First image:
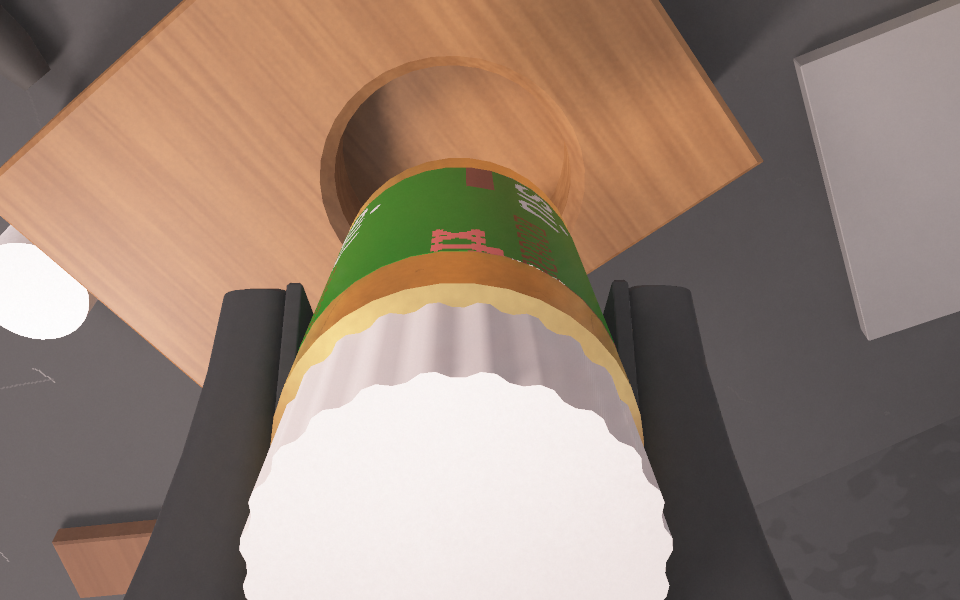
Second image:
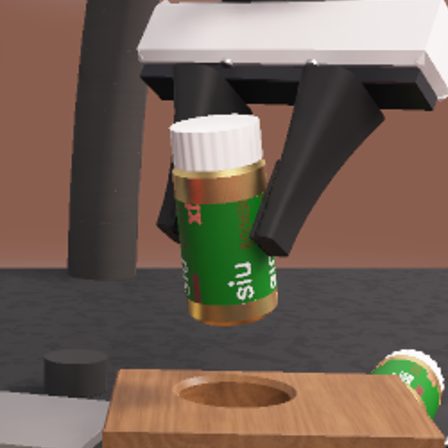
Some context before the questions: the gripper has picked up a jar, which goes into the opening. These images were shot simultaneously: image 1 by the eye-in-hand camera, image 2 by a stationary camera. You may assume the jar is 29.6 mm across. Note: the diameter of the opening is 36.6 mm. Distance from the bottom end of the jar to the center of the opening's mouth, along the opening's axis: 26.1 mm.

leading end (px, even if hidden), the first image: (459, 268)
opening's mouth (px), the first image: (452, 186)
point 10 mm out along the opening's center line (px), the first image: (451, 215)
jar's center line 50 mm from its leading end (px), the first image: (457, 468)
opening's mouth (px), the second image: (234, 390)
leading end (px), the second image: (233, 311)
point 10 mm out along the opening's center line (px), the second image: (235, 360)
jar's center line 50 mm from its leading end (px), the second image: (218, 162)
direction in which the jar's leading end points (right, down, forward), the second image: [0.10, 0.97, 0.23]
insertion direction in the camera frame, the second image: [-0.03, 1.00, 0.07]
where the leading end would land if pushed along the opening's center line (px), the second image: (230, 390)
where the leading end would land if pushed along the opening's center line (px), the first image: (460, 183)
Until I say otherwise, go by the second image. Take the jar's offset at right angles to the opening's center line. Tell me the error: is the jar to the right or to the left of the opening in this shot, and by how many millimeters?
To the left, 1.3 millimeters
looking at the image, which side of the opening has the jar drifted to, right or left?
left
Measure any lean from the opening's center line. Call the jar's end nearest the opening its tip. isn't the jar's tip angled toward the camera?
no
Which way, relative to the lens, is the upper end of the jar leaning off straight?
Toward the lens
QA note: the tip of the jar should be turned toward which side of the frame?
Left
